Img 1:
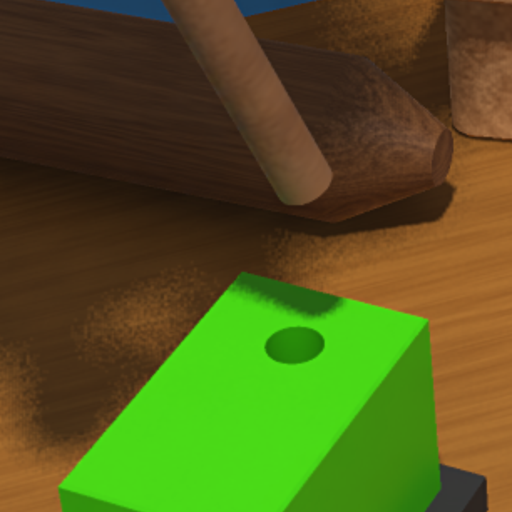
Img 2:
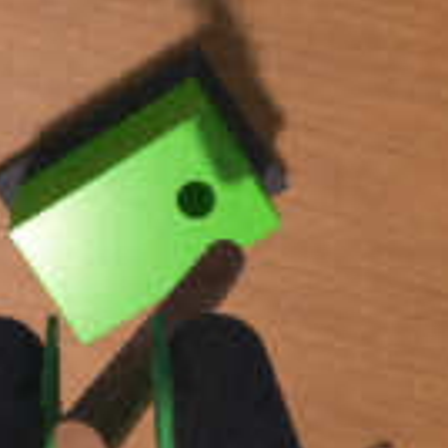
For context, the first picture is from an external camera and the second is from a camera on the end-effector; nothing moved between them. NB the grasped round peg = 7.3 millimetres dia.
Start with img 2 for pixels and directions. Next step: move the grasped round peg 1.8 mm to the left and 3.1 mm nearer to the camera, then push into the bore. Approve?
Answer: No. Tilt the grasped round peg's back end 18 deg to the right and 9 deg further from the camera, pivoting on its tip. Then make that move, and guide it straight in.
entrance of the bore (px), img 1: (294, 345)
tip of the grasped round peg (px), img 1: (304, 183)
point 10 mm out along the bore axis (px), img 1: (288, 283)
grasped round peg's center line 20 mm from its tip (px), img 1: (238, 69)
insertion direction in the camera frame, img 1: [0.07, 0.80, 0.60]
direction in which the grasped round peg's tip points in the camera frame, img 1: [0.37, 0.65, 0.66]
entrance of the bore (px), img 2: (196, 200)
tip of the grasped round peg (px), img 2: (225, 259)
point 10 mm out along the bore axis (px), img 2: (201, 216)
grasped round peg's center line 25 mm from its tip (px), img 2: (188, 307)
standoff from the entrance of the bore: 25.8 mm
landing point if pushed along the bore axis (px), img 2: (209, 212)
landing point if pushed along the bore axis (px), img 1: (321, 347)
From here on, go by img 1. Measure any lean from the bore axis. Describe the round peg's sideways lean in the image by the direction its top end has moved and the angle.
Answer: Left, 19°
